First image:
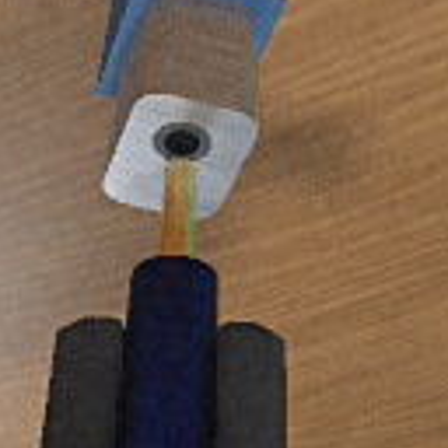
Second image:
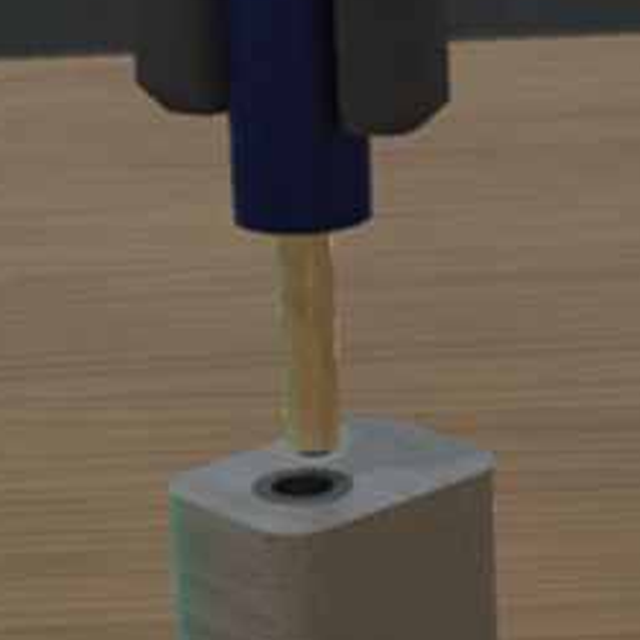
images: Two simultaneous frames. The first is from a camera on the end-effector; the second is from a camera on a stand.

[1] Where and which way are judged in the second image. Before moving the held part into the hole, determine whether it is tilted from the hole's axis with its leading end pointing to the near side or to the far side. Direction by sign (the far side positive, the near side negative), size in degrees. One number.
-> -1

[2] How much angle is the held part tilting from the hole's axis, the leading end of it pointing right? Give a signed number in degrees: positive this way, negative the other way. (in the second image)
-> 0

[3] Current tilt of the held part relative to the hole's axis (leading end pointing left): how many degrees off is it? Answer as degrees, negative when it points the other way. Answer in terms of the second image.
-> 0

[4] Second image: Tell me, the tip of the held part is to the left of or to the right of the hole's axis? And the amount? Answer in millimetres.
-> 1.0 mm right

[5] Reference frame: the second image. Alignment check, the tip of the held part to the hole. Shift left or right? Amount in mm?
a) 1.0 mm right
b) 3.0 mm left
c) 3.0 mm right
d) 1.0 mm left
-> d

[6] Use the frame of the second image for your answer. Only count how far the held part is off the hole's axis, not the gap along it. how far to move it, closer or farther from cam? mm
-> closer, 1.7 mm

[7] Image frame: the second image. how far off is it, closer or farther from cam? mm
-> farther, 1.7 mm
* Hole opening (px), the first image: [181, 142]
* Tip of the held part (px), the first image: [181, 165]
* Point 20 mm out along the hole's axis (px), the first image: [170, 267]
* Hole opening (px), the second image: [302, 486]
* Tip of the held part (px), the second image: [315, 450]
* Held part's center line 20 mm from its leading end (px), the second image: [302, 189]
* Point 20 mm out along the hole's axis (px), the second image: [291, 226]
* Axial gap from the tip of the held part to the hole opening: 2.1 mm
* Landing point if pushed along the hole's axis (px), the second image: [316, 477]
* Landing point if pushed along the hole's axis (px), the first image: [182, 153]

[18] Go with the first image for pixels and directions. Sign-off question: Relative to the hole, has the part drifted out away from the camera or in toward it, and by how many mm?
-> Out away from the camera, 2.0 mm

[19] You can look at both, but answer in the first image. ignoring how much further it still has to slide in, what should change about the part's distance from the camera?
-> make it closer
